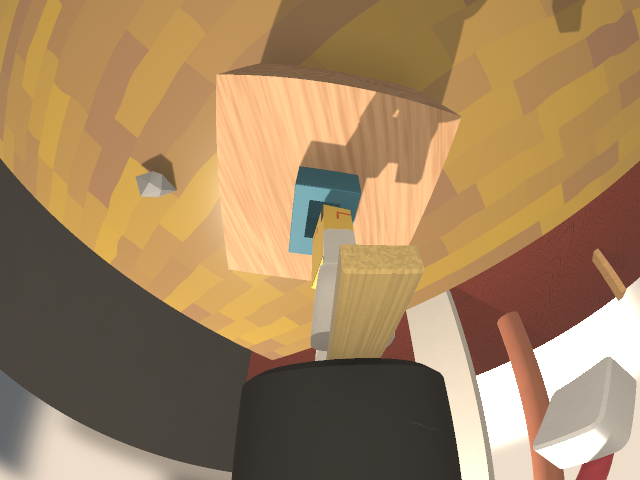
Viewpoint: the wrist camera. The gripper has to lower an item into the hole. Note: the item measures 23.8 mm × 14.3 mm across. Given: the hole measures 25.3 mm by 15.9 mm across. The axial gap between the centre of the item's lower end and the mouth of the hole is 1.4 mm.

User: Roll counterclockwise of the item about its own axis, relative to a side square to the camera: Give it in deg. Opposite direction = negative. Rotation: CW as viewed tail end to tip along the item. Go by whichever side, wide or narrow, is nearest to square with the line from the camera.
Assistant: -18
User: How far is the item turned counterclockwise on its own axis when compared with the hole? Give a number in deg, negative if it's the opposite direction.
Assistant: -5
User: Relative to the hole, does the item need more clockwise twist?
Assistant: No.
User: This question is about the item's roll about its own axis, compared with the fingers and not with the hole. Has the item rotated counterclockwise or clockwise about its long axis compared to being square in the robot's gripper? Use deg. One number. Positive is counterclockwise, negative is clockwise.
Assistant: -12
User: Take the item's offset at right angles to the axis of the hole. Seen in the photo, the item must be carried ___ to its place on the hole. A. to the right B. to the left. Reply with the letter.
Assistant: B
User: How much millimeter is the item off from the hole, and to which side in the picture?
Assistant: 5 mm to the right
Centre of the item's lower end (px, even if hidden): (330, 224)
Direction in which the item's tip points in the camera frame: [0.00, -0.66, 0.75]
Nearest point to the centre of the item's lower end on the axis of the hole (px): (321, 222)
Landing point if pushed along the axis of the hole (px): (330, 222)
